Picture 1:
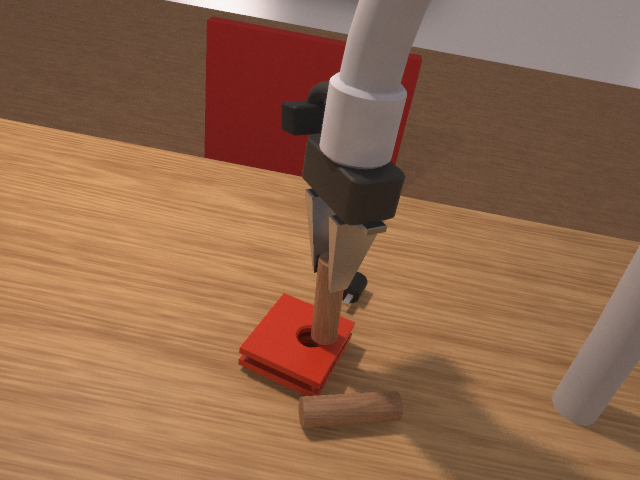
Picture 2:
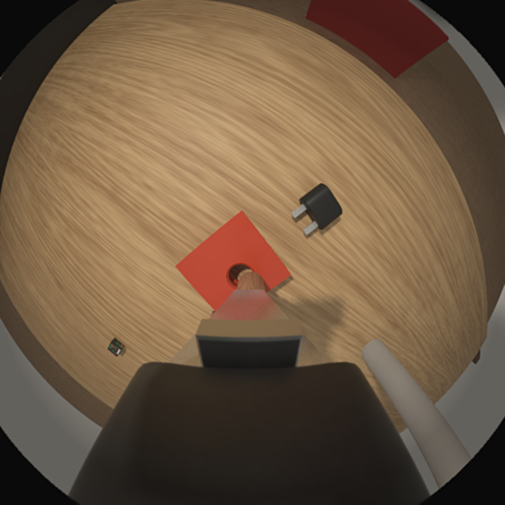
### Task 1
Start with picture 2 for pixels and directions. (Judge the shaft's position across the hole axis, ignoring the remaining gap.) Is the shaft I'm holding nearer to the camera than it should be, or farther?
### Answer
It's farther than it should be.

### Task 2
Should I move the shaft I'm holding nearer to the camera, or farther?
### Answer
I should move it nearer.

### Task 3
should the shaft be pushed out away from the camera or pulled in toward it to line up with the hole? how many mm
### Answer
pulled in toward the camera, 6 mm

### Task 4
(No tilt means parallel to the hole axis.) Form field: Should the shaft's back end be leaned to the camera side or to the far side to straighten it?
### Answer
The back end should be leaned 5° to the far side.

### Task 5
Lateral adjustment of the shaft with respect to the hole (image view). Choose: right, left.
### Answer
Left

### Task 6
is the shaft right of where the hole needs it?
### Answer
yes
